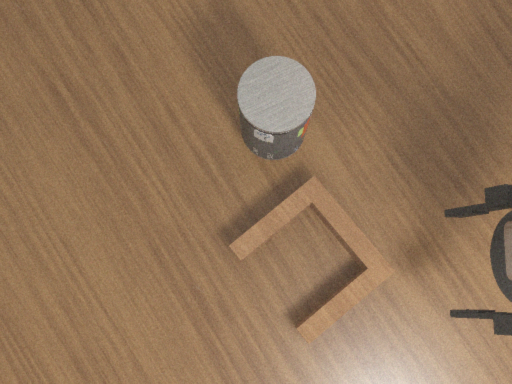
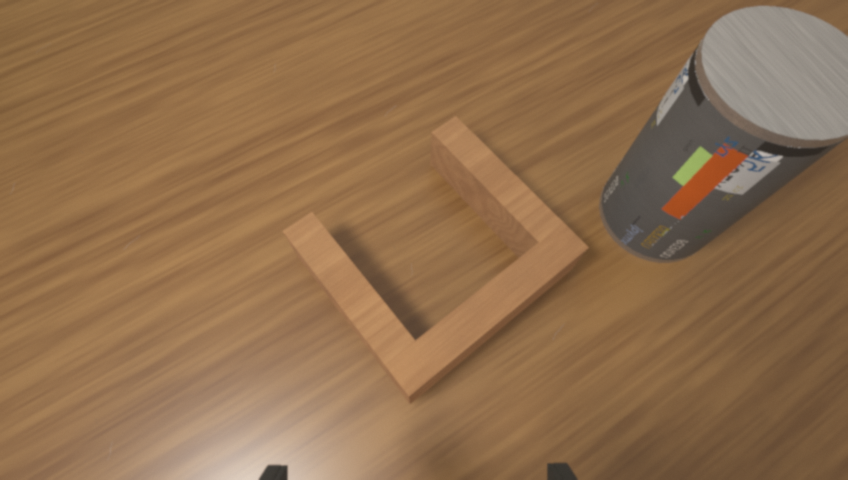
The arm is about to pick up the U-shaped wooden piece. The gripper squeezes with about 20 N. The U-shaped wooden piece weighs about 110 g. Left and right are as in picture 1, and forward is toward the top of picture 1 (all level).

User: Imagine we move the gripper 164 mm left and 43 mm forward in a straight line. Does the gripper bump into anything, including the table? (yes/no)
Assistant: no
